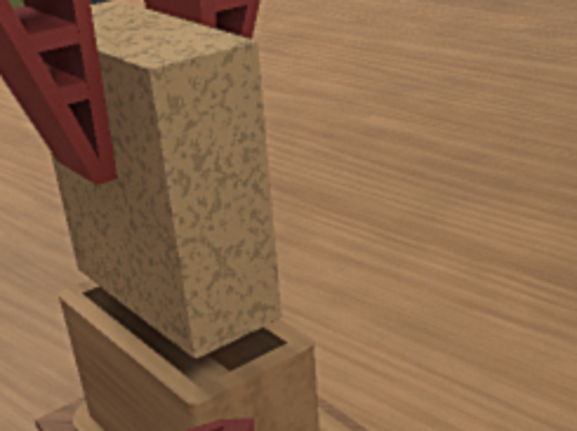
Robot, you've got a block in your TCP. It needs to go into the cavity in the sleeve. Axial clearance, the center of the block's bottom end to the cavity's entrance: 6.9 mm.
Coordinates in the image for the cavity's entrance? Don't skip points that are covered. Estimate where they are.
(178, 316)
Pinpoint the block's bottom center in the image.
(174, 292)
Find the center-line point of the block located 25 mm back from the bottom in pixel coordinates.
(157, 195)
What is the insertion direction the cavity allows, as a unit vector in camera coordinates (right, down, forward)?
[0.05, 0.83, 0.56]
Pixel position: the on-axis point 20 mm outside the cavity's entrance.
(166, 242)
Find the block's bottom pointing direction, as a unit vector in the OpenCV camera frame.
[0.05, 0.83, 0.55]
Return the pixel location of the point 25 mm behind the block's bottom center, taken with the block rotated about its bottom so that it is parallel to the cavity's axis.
(157, 195)
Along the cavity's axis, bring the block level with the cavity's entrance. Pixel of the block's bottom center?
(178, 317)
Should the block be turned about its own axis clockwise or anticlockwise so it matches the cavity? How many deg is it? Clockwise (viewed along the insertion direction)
0°
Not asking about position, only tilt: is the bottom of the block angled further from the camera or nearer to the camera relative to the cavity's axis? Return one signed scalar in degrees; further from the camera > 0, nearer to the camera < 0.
0
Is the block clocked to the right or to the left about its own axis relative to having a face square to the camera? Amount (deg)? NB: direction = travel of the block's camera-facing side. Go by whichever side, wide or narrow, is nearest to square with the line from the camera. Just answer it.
Right, 27°
